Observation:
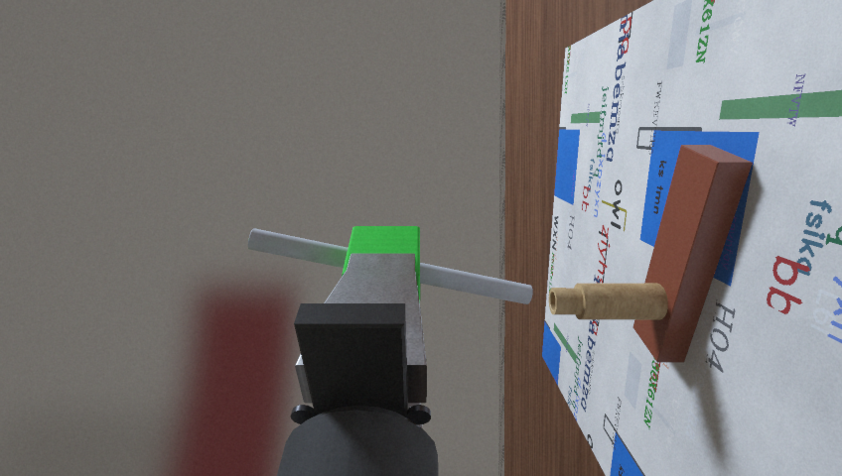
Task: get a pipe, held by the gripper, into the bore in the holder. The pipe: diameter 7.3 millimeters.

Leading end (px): x=528, y=294
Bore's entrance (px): x=552, y=301
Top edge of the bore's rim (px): x=552, y=292
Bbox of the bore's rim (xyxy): [549, 292, 555, 310]
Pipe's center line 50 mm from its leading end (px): x=398, y=268
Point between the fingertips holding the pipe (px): x=388, y=256
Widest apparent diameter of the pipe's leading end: 19 px
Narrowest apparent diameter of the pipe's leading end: 8 px
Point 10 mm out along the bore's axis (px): x=529, y=301
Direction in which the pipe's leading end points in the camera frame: [0.97, 0.21, 0.15]
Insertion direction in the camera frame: [1.00, 0.00, 0.00]
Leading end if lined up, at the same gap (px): x=514, y=301
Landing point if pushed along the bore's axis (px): x=571, y=294
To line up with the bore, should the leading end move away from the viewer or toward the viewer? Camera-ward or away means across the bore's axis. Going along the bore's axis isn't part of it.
Away
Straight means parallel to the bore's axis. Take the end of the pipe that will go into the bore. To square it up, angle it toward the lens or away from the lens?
Toward the lens
